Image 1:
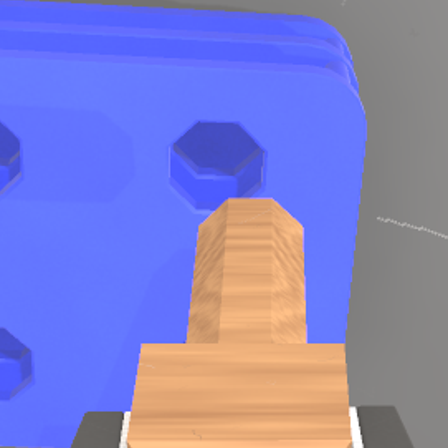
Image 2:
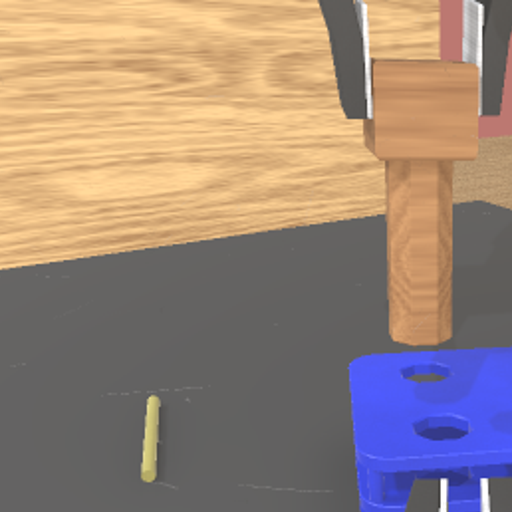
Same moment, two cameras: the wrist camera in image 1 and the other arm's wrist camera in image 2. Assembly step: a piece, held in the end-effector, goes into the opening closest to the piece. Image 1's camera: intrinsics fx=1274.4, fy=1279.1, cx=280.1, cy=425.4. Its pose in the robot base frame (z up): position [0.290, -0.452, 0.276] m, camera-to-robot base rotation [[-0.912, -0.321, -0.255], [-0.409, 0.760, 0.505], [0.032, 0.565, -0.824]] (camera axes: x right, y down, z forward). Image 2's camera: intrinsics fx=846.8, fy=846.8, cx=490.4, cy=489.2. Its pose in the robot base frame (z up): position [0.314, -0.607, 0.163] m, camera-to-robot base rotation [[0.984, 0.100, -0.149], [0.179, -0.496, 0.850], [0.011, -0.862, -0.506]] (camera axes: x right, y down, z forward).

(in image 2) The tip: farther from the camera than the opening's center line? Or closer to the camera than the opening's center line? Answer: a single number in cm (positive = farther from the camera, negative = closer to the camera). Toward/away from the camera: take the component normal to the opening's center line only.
0.0

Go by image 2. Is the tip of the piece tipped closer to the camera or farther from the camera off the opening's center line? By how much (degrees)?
closer, 2.2 degrees

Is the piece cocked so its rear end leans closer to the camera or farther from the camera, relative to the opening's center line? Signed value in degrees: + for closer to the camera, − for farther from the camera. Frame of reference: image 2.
-2.2

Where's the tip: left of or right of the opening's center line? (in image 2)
left

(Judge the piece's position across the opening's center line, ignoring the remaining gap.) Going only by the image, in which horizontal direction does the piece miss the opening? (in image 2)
Leftward

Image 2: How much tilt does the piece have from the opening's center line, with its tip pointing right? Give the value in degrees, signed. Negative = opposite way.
-1.4

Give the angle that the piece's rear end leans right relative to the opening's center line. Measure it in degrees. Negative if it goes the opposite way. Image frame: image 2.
1.4
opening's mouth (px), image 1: [216, 168]
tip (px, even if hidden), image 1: [251, 244]
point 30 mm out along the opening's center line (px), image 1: [214, 235]
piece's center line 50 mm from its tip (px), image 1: [245, 406]
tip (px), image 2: [420, 336]
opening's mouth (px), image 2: [442, 426]
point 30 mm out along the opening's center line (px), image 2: [441, 341]
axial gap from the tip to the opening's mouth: 3.2 cm
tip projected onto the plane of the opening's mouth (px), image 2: [423, 427]
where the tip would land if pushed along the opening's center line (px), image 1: [249, 172]
